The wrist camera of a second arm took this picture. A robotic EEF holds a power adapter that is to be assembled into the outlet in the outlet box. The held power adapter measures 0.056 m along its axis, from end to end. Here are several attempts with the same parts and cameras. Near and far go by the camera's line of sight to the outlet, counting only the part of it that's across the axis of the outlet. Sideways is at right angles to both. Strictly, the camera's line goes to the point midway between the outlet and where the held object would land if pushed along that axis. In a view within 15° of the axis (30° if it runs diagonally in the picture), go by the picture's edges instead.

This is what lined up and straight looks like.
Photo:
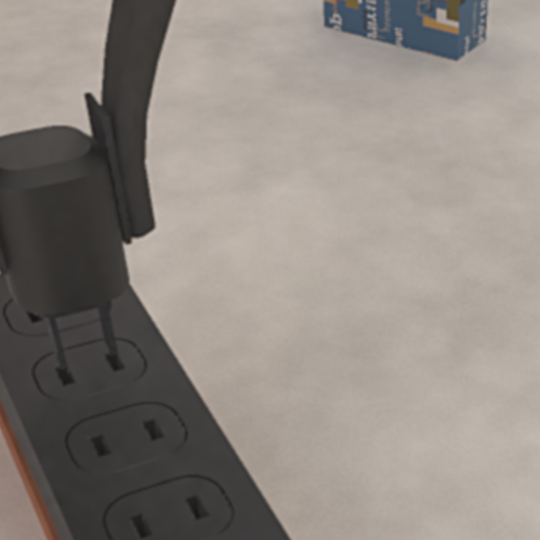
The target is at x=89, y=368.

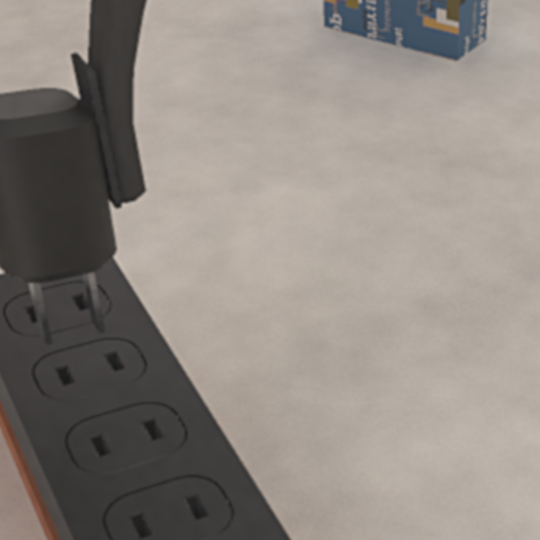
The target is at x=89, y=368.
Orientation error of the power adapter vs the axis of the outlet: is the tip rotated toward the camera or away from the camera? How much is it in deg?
6° toward
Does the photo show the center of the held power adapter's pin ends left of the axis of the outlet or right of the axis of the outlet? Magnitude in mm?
2.0 mm left
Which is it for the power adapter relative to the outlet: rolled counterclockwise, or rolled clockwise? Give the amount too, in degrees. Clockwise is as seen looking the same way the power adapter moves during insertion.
0°
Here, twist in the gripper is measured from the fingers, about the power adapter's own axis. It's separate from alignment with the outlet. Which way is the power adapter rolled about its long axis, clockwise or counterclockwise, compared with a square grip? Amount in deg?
0°
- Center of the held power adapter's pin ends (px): x=73, y=333
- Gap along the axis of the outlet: 11.6 mm

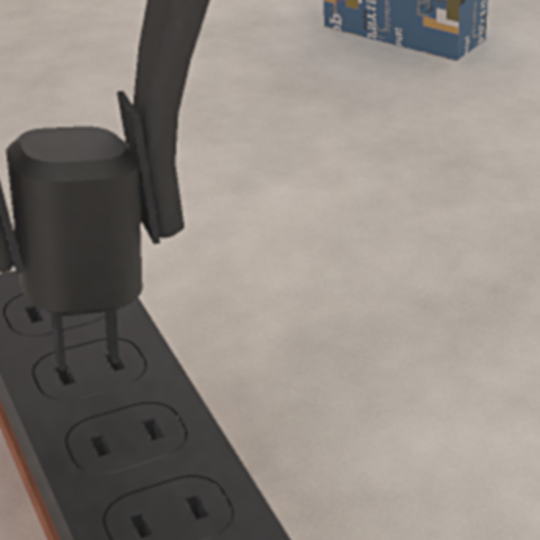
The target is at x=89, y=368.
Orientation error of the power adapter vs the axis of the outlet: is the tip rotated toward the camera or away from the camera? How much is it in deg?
2° toward
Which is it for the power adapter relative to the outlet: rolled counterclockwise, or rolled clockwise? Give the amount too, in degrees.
3° clockwise
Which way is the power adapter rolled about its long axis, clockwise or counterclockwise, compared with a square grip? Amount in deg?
0°
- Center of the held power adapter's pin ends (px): x=87, y=360
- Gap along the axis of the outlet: 5.2 mm

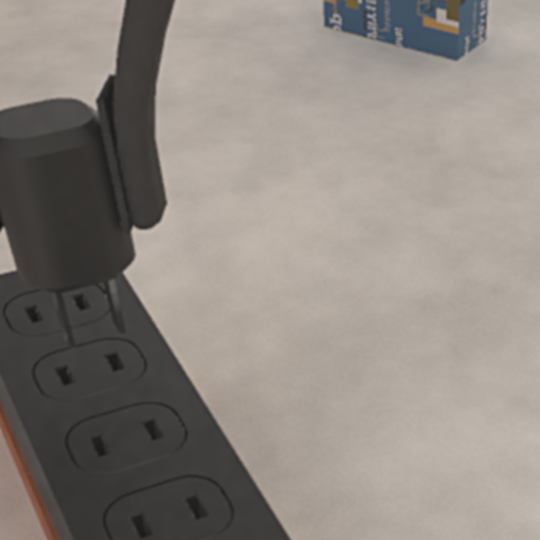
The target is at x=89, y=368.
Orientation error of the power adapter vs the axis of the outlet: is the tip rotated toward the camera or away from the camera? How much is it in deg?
2° toward
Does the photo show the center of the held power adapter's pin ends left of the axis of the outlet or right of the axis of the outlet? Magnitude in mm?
3.0 mm right
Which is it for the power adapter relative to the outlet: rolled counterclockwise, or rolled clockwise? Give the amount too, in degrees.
1° counterclockwise
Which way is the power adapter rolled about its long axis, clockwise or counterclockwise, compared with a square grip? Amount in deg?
29° counterclockwise
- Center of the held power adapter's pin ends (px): x=94, y=334
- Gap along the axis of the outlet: 8.5 mm

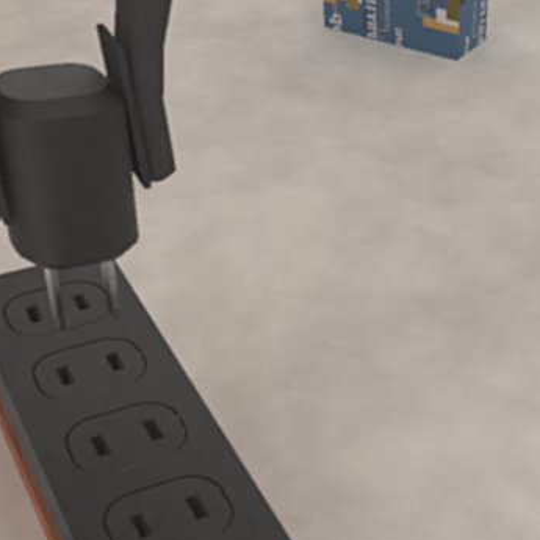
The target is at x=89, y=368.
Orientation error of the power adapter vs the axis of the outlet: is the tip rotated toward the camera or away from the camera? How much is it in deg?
2° toward
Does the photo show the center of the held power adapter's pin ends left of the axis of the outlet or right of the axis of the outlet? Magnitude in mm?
2.0 mm right
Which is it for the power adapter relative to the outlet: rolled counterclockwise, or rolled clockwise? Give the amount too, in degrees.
0°
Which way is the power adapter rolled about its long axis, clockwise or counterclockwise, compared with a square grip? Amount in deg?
0°
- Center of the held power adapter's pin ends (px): x=87, y=318
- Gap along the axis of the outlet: 21.1 mm

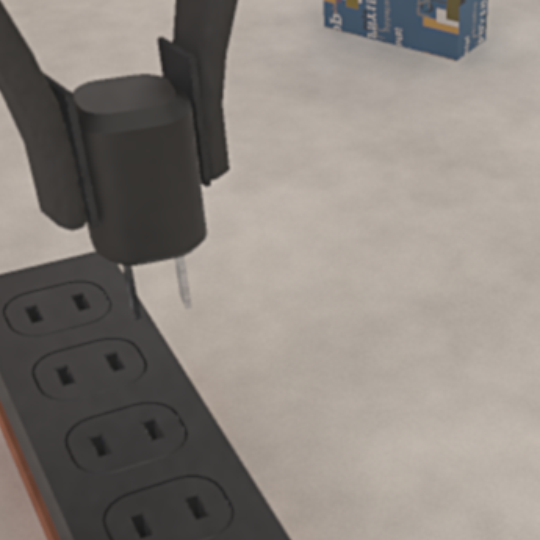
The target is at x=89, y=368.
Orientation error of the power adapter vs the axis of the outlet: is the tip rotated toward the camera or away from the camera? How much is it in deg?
0°
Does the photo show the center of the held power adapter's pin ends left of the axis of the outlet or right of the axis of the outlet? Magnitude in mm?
20.1 mm right
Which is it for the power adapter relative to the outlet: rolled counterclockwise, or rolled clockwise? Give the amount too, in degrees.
6° clockwise
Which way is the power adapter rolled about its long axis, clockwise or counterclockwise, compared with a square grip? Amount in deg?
18° clockwise
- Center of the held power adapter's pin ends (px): x=161, y=308
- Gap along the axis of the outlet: 11.7 mm

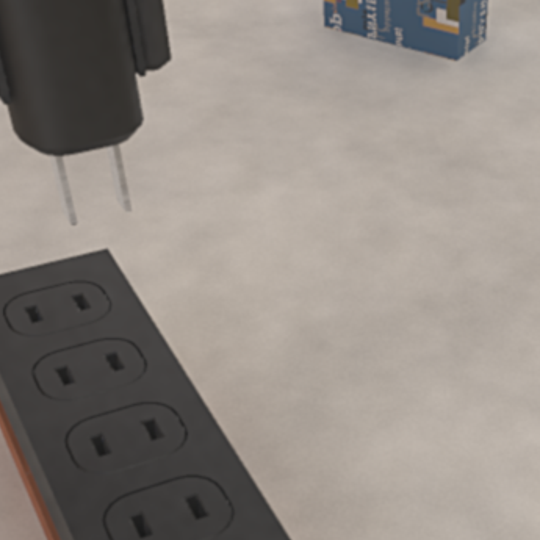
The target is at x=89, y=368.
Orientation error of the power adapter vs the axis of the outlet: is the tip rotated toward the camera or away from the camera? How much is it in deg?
3° toward
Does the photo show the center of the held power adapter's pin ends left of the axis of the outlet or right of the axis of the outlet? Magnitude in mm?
9.6 mm right
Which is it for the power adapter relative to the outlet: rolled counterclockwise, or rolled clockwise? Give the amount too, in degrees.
1° counterclockwise
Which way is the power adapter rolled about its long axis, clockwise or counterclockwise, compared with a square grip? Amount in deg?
0°
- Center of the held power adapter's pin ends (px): x=98, y=213
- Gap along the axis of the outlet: 41.1 mm

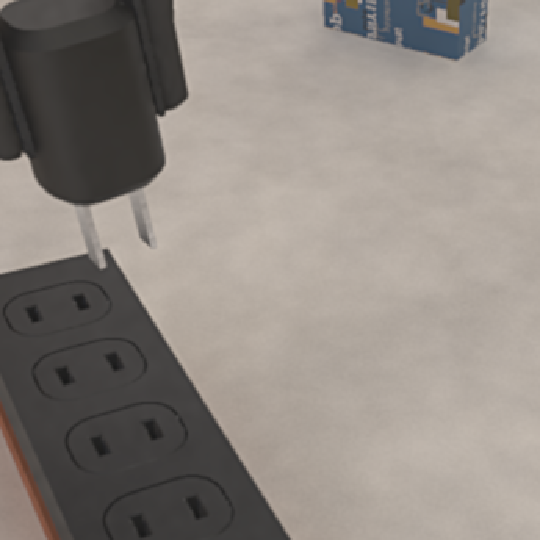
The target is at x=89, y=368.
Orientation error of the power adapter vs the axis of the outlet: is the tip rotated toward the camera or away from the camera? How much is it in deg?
0°
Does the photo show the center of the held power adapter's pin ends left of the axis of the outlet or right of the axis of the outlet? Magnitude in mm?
13.3 mm right
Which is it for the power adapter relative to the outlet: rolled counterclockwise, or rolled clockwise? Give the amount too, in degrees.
7° counterclockwise
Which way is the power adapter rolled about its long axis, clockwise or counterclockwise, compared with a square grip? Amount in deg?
2° counterclockwise
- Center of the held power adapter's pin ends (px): x=123, y=253
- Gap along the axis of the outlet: 35.0 mm
